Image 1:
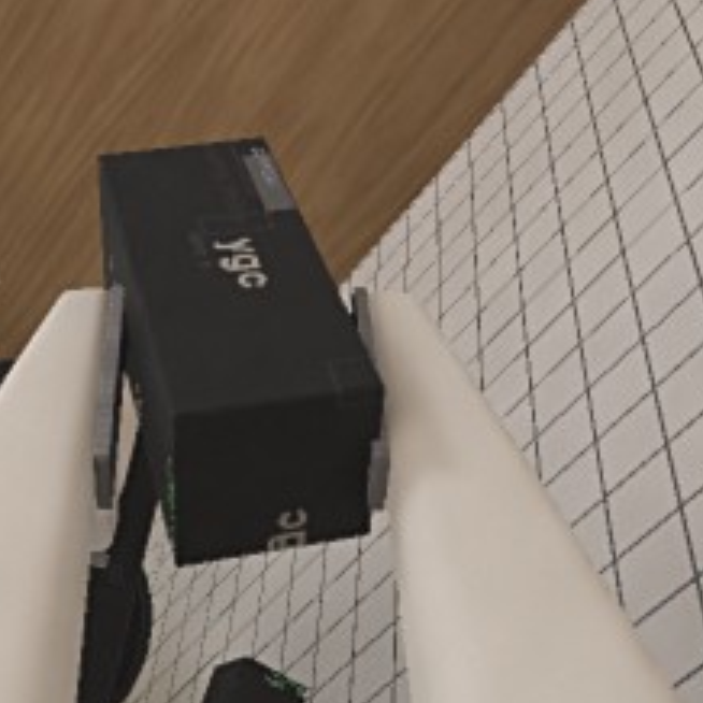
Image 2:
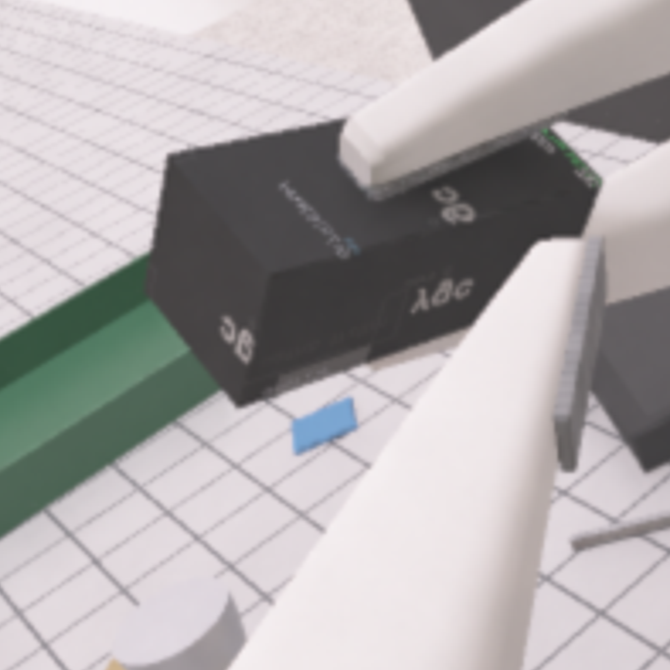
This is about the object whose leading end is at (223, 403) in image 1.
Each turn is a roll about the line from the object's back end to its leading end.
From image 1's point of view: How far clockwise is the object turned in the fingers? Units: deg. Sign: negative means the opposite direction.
-13
